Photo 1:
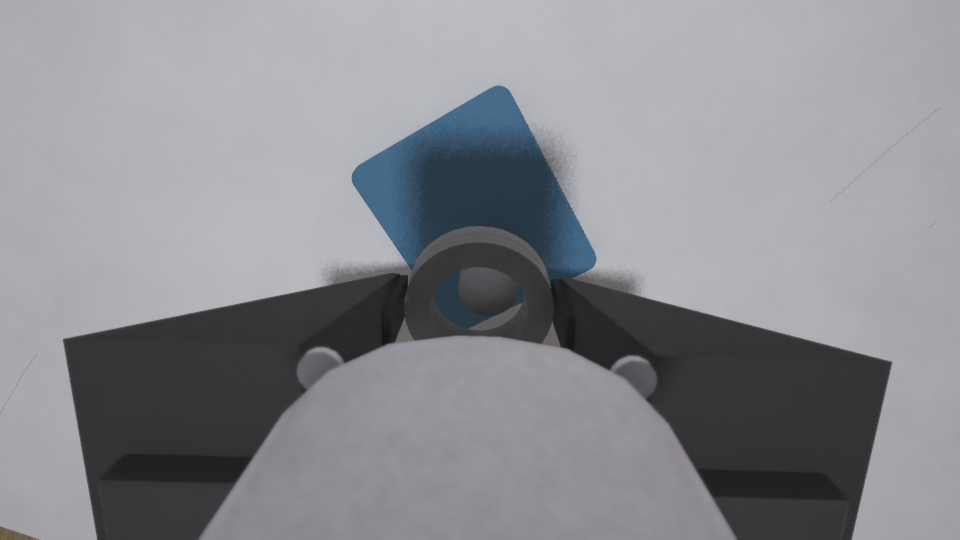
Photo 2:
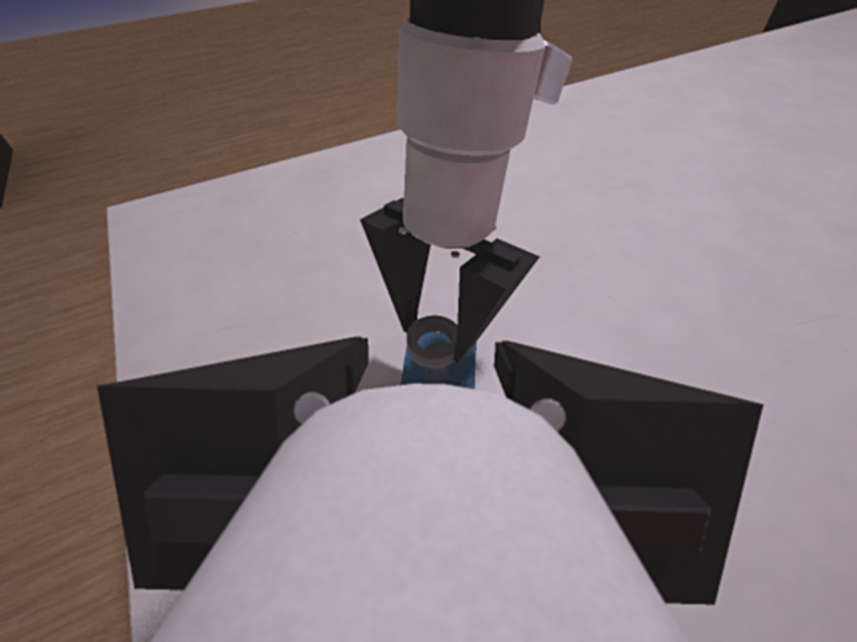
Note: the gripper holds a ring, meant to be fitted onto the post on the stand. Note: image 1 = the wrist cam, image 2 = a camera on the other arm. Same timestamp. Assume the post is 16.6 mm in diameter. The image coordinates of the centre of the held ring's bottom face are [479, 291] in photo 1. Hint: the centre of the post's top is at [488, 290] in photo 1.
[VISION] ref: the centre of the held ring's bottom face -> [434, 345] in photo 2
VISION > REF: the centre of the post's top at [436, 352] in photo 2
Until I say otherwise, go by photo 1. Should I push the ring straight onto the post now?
Yes. It's lined up and straight, so guide it straight on.
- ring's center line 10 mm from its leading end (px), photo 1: [478, 309]
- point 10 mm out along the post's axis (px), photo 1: [488, 307]
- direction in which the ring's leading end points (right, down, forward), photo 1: [0.00, -0.43, 0.90]
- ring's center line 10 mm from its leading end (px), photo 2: [434, 337]
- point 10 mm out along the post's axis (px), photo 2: [435, 343]
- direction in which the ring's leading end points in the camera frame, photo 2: [0.02, 0.62, 0.79]
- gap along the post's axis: 4 mm
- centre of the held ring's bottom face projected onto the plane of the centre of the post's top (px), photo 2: [434, 349]
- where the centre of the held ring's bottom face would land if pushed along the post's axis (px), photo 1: [479, 285]
